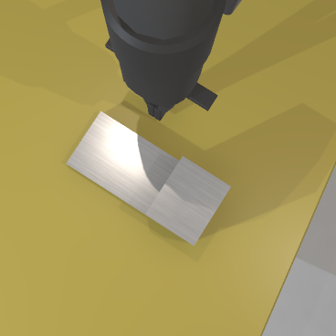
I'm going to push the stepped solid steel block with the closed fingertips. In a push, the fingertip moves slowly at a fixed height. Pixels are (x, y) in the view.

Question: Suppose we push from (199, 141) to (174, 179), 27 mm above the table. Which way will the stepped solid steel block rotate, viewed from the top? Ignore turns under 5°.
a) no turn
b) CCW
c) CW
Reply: a

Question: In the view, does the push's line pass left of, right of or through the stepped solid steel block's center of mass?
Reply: Through it

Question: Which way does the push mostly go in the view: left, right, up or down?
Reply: down
